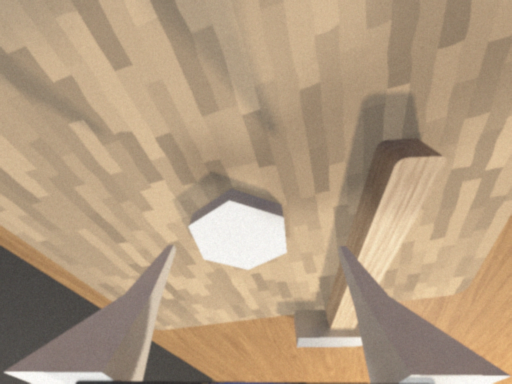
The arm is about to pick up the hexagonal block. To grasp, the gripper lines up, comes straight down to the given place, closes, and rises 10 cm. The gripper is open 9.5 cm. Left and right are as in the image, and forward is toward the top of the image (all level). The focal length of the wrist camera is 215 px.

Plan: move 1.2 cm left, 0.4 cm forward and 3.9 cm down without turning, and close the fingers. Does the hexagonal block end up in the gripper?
No
